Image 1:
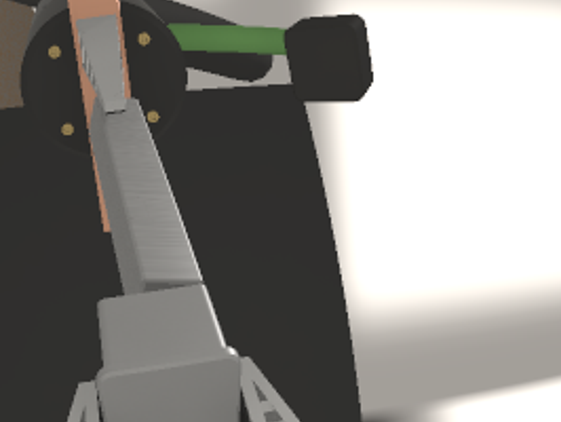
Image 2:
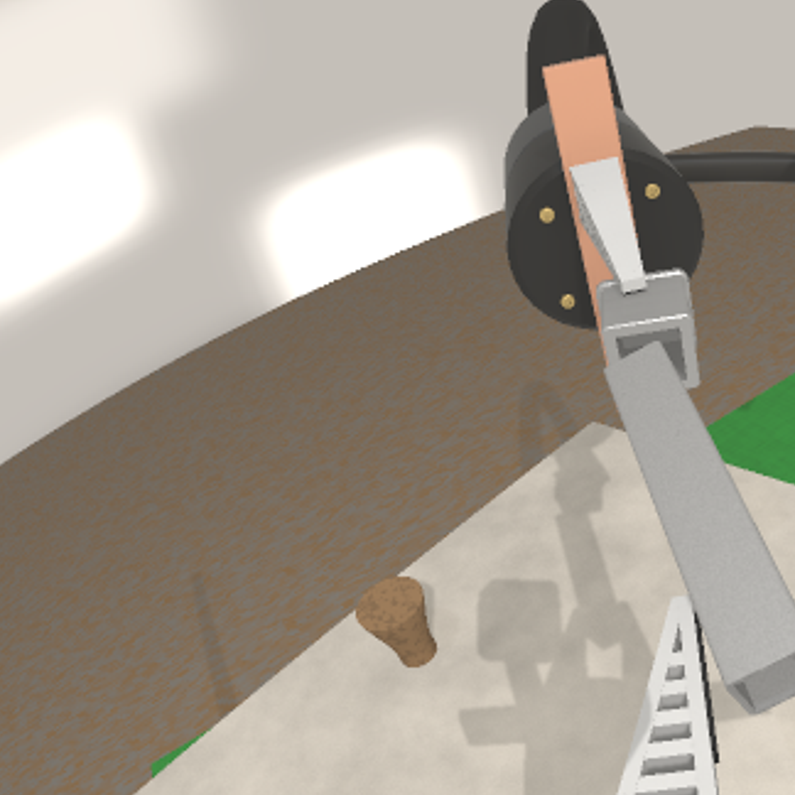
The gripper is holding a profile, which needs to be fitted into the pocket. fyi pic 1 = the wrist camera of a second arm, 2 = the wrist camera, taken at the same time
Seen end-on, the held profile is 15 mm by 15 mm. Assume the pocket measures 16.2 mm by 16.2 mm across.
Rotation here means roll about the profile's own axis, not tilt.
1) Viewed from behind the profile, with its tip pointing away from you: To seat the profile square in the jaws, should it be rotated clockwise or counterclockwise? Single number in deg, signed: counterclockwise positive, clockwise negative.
-16
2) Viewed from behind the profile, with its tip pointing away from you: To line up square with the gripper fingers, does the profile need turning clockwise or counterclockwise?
clockwise
